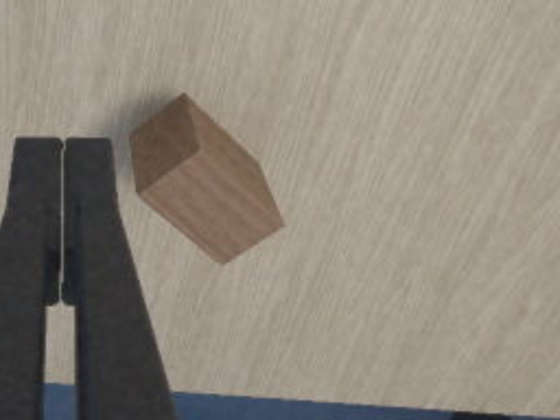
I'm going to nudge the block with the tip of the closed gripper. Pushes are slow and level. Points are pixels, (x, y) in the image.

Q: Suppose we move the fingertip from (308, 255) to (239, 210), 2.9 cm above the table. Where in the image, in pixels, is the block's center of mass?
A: (202, 178)

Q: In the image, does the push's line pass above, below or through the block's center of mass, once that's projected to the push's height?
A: Through it

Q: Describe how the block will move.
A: It slides along with almost no turn.
